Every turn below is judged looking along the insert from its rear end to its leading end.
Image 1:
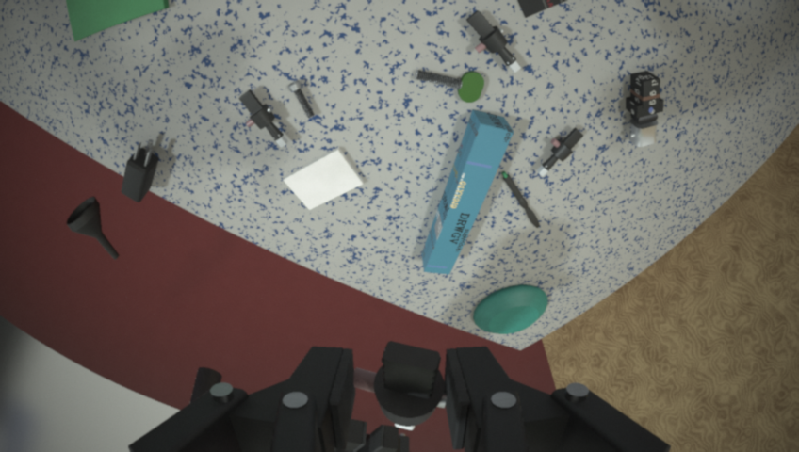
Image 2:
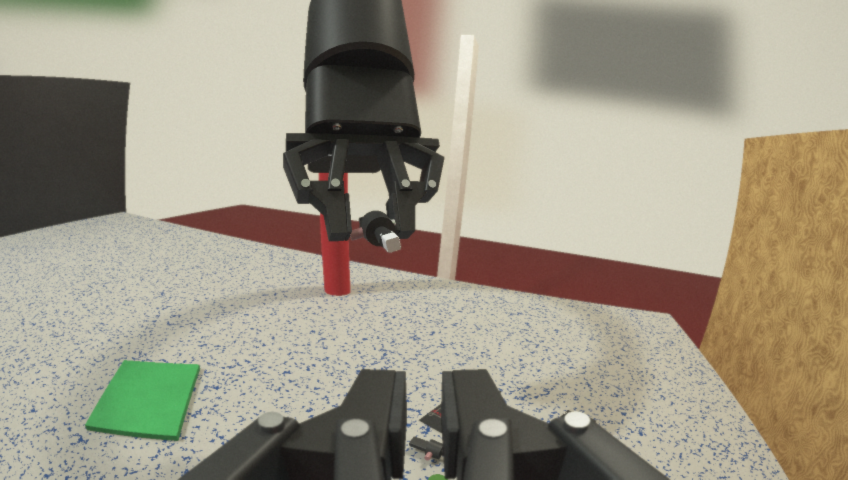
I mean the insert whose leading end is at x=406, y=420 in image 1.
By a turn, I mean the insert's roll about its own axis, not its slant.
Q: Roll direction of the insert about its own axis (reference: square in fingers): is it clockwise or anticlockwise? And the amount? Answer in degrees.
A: Clockwise, 15°
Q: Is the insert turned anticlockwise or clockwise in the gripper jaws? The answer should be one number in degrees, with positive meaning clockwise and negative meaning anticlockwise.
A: 15
